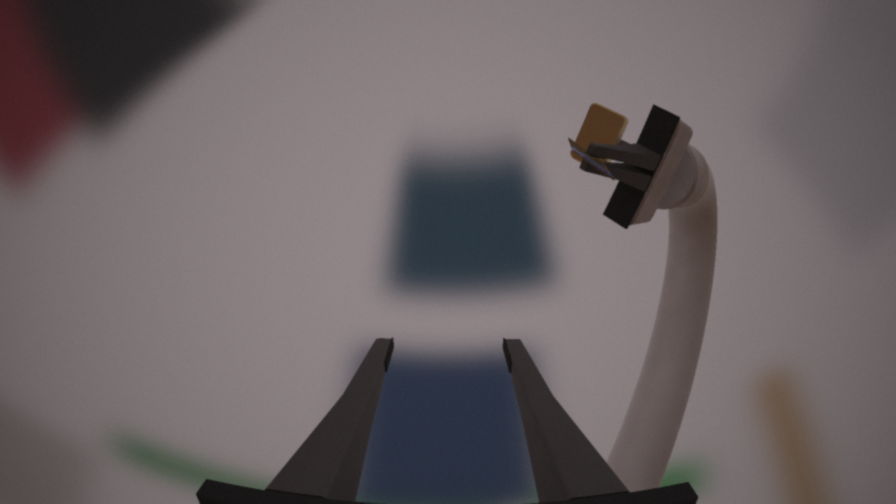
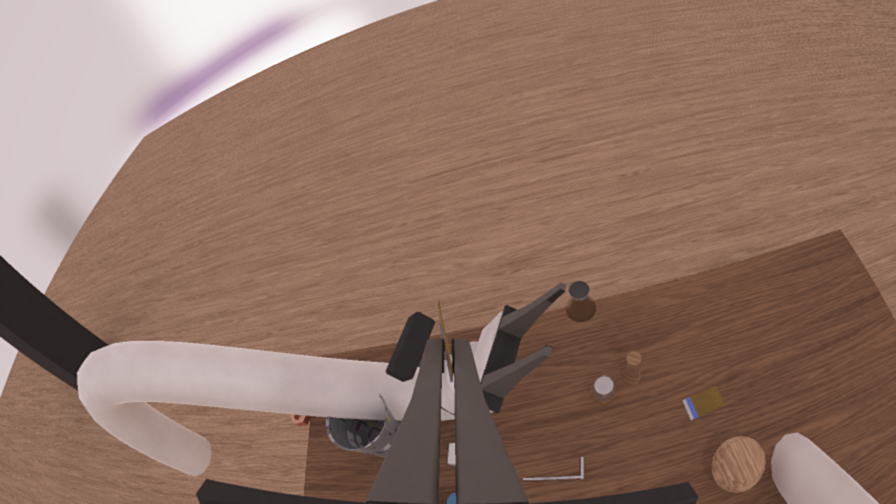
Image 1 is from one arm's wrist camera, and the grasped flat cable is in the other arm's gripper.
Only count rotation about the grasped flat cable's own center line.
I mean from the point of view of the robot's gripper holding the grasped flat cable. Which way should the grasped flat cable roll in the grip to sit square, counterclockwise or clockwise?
clockwise

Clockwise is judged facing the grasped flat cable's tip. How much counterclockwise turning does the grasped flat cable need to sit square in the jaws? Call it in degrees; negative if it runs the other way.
+11

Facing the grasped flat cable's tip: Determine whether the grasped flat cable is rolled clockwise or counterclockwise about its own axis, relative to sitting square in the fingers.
clockwise

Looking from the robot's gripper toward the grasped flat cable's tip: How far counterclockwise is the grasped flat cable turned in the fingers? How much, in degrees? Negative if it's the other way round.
+11
